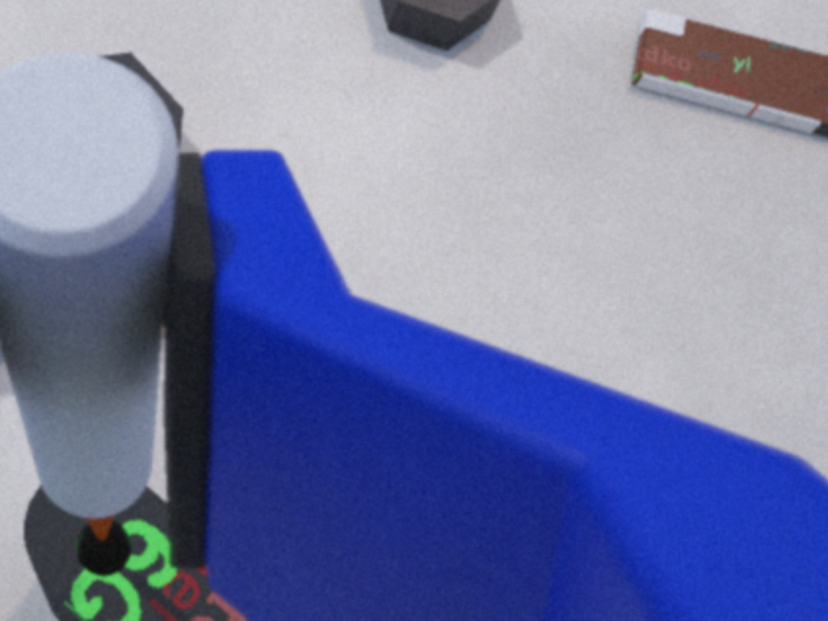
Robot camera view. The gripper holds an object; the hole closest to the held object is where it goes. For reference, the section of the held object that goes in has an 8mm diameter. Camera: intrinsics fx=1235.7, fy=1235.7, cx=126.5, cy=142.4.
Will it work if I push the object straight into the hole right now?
Yes. It's lined up and straight, so push it straight in.
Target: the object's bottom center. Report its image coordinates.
(101,534)
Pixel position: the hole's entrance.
(104,547)
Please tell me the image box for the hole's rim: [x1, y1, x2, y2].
[76, 518, 131, 576]
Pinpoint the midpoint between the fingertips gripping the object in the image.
(78,289)
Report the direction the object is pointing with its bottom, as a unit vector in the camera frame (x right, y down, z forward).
[0.00, 0.46, 0.89]
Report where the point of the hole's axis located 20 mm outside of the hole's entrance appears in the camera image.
(101,522)
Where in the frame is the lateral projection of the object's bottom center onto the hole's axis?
(102,535)
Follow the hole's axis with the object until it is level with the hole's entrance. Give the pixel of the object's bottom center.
(103,546)
